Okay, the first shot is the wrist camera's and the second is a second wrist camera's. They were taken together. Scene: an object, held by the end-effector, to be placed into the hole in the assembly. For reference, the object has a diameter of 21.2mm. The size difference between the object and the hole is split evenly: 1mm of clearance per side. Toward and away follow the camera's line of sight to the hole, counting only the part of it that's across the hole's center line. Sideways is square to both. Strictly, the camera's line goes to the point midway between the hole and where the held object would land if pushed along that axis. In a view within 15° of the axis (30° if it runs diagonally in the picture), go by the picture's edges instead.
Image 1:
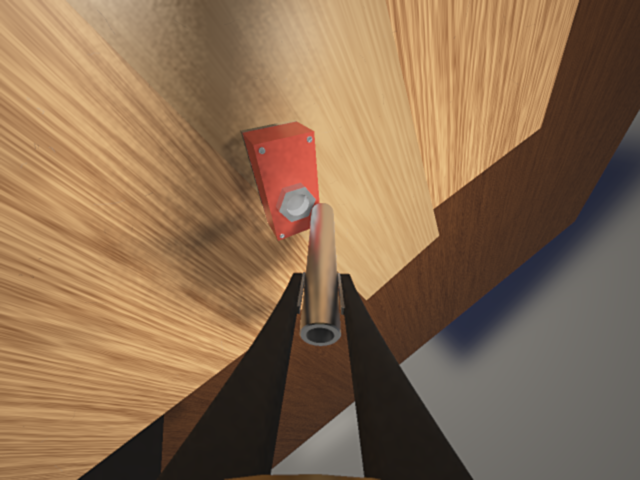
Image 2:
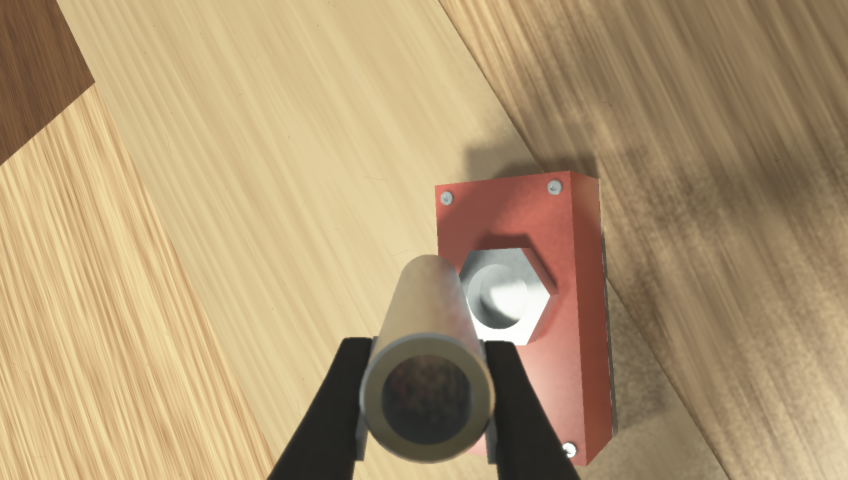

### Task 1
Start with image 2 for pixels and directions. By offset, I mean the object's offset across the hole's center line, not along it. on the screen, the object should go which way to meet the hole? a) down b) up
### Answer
a

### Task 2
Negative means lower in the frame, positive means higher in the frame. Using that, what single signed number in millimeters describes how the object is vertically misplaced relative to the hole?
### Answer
+7.8 mm

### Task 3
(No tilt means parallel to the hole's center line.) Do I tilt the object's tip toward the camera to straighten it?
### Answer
Yes.

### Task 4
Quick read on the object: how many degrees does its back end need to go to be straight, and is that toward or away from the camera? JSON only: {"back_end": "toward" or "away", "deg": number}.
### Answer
{"back_end": "away", "deg": 27.3}

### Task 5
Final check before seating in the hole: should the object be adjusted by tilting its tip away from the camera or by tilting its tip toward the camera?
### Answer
It should be adjusted by tilting its tip 27.3° toward the camera.

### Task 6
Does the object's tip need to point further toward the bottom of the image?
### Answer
Yes

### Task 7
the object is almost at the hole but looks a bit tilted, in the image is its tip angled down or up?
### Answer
its tip is angled up.

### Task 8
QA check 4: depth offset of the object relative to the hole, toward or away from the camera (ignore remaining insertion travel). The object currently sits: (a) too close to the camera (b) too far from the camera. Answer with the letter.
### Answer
b

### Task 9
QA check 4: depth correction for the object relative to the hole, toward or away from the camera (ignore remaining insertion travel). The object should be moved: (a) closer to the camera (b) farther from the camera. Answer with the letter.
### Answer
a

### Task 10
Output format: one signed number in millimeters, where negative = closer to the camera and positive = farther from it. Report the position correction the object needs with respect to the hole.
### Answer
-17.0
